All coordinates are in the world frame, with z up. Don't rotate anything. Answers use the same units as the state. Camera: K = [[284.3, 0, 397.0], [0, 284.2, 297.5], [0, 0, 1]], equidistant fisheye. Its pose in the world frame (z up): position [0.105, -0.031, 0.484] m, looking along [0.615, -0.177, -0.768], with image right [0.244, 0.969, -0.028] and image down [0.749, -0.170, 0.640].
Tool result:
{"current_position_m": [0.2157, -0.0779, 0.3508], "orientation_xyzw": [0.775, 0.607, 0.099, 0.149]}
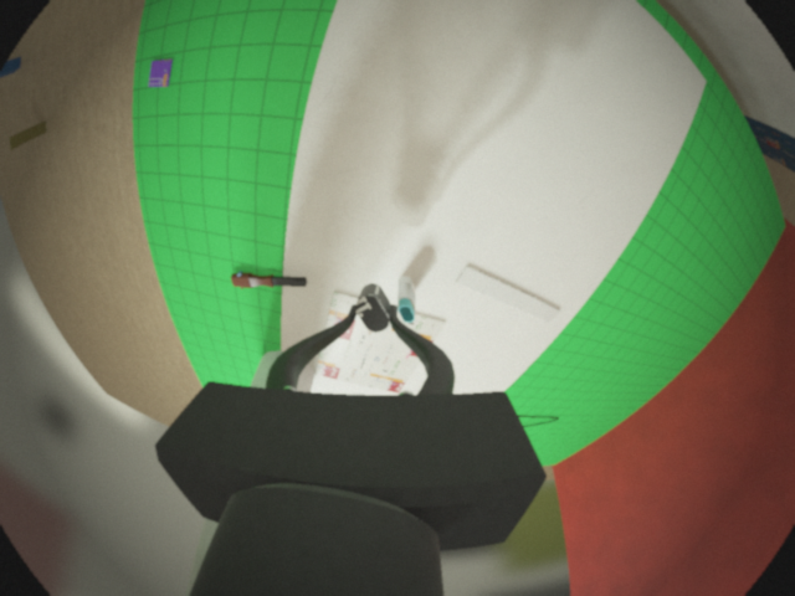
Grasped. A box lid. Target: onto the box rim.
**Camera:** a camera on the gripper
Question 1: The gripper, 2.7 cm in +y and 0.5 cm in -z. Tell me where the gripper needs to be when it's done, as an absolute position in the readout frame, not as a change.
[0.2157, -0.0509, 0.3458]
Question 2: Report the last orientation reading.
[0.775, 0.607, 0.099, 0.149]
